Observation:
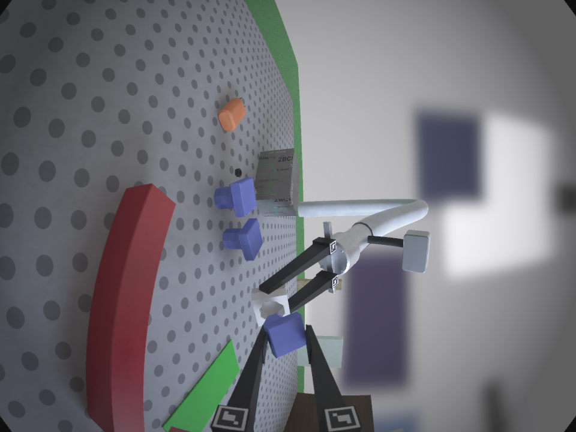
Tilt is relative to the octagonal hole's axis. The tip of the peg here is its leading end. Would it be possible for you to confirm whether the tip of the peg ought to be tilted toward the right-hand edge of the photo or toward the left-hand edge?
It ought to be tilted toward the right-hand edge.

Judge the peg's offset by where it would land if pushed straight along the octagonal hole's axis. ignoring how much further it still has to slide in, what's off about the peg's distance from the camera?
it's too far

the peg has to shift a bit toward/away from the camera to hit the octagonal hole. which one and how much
toward, 7.7 mm

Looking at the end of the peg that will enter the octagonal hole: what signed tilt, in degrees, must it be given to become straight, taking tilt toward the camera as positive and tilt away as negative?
16°
